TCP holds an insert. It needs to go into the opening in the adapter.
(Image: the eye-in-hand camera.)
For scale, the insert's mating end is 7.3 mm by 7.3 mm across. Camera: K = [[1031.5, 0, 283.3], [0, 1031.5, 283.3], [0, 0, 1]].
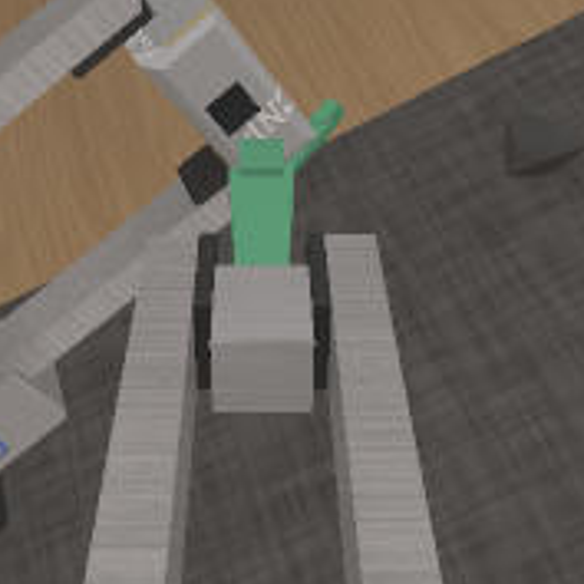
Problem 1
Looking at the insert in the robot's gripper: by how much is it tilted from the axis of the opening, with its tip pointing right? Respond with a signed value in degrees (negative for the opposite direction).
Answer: 19
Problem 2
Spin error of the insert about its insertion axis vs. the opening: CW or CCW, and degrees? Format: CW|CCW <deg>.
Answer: CW 36
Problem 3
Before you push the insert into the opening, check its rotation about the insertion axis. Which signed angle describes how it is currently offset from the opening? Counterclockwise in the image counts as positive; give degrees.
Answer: -36°
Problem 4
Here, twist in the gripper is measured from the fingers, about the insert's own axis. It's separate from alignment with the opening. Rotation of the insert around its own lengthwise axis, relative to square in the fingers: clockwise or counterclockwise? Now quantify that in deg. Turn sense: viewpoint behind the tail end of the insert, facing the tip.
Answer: 0 degrees
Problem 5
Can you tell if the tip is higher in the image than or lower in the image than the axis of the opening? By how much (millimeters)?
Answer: 6.0 mm lower
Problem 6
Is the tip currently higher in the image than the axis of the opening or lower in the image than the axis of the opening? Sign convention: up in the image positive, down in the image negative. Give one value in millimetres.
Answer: -6.0
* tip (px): (261, 157)
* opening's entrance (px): (233, 109)
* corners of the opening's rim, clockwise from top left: (204, 108), (237, 80), (261, 110), (229, 137)
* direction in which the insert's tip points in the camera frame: [-0.02, -0.53, 0.85]
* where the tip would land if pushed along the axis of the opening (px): (246, 138)
